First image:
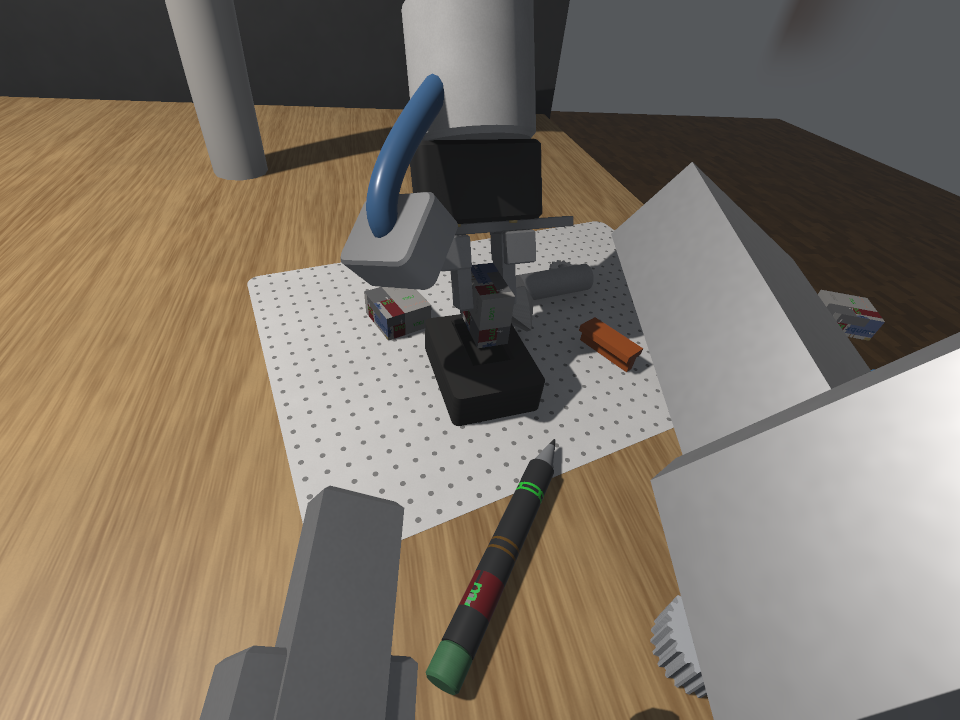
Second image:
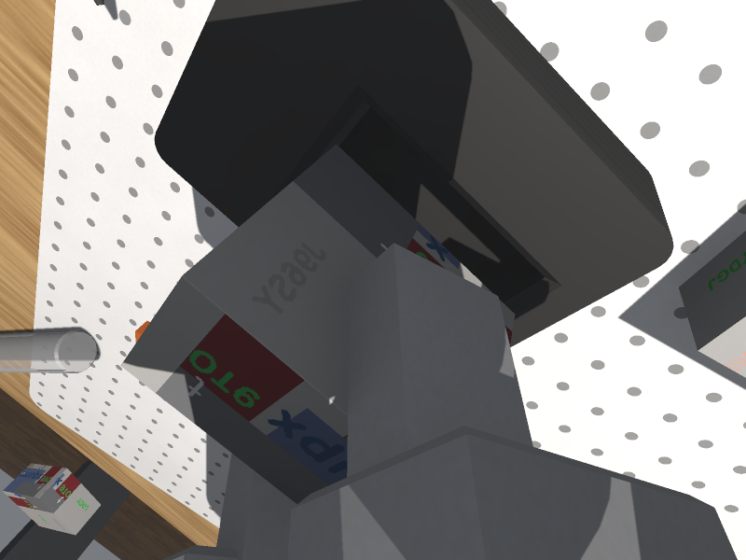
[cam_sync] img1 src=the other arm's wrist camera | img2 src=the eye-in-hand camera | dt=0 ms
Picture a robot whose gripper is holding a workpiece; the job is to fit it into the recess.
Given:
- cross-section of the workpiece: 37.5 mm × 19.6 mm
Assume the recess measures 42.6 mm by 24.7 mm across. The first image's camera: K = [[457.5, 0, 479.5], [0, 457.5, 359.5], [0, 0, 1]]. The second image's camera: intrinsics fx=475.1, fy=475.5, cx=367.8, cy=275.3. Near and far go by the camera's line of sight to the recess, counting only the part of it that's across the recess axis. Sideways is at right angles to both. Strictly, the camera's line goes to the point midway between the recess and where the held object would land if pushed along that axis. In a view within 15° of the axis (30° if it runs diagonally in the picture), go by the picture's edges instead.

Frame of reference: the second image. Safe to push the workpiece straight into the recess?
Yes. It's lined up and straight, so push it straight in.
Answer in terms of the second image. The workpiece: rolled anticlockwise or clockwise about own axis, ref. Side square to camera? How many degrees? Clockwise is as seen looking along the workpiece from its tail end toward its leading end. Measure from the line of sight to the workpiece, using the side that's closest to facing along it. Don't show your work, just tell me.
16° clockwise
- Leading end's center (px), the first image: (482, 327)
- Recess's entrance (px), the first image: (481, 339)
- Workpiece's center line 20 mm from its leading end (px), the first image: (485, 301)
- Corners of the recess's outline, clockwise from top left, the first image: (454, 322), (488, 317), (510, 357), (473, 363)
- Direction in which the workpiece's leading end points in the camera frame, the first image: [-0.08, 0.74, 0.67]
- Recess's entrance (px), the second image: (407, 239)
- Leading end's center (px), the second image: (388, 266)
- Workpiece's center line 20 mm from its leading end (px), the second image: (342, 347)
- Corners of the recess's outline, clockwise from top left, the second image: (360, 103), (544, 283), (443, 345), (283, 200)
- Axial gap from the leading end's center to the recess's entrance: 0.0101 m
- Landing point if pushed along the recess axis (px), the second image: (405, 236)
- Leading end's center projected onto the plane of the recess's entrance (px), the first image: (481, 339)
